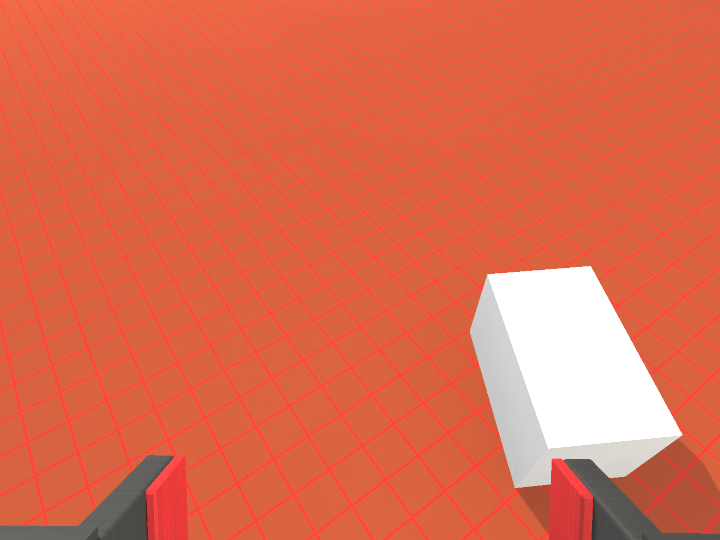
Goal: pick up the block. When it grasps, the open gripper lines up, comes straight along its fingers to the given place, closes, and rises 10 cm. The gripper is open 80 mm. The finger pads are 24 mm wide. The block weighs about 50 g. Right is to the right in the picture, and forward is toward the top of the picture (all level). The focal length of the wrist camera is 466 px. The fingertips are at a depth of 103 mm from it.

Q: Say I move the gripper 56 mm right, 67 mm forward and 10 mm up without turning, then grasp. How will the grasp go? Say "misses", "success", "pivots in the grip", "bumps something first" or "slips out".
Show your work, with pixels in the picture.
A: Open fingertips: [418, 250] and [689, 251]
Their height above the table: 40 mm
Way in: clear.
The fingers overlap it by 1 mm from their tips.
They meet a corner or a slope.
That's too steep for friction to hold.
Answer: slips out

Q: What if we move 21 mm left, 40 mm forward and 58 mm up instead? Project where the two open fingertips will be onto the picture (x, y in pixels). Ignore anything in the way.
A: [31, 187] and [468, 187]

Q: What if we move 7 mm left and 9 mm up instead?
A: [141, 494] and [527, 498]

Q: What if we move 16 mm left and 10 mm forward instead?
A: [132, 459] and [470, 462]

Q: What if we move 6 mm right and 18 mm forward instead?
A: [231, 425] and [555, 427]

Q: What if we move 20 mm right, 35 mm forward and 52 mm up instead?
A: [257, 226] and [691, 226]
